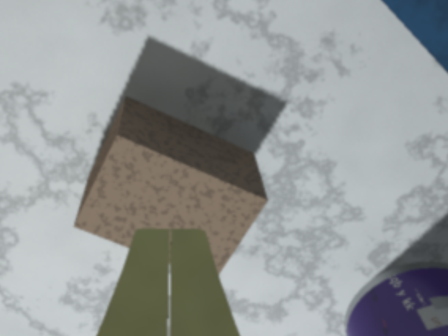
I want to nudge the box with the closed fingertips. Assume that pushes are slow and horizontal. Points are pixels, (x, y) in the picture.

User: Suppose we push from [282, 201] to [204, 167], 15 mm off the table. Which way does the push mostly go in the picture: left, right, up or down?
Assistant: left

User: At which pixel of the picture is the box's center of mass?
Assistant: [170, 187]

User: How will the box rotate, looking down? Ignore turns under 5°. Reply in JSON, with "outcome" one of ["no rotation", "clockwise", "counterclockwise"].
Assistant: {"outcome": "counterclockwise"}
